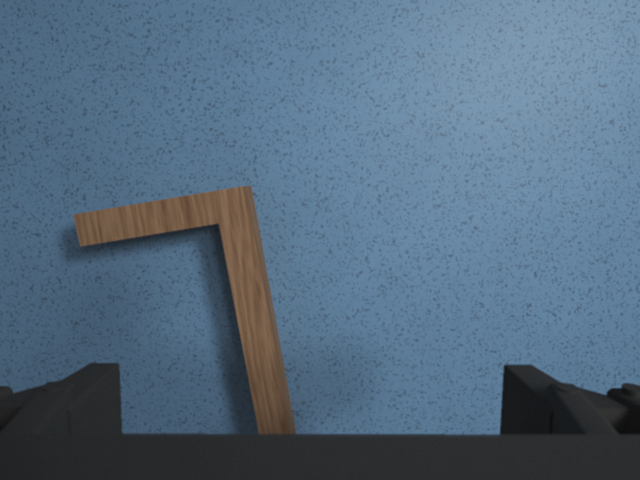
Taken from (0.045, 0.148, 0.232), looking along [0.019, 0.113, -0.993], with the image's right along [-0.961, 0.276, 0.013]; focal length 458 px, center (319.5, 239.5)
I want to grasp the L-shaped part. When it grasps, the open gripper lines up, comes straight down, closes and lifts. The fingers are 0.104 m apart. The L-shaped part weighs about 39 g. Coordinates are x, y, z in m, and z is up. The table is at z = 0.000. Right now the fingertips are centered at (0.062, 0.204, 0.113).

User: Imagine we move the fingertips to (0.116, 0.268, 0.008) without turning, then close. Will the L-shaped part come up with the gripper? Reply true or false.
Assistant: true

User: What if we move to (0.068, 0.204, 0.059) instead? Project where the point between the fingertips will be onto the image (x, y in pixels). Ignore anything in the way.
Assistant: (298, 342)

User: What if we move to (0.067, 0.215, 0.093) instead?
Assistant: (305, 409)

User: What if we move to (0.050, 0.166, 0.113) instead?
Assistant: (317, 257)

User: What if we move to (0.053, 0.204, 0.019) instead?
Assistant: (331, 306)

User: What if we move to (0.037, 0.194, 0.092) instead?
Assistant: (379, 321)
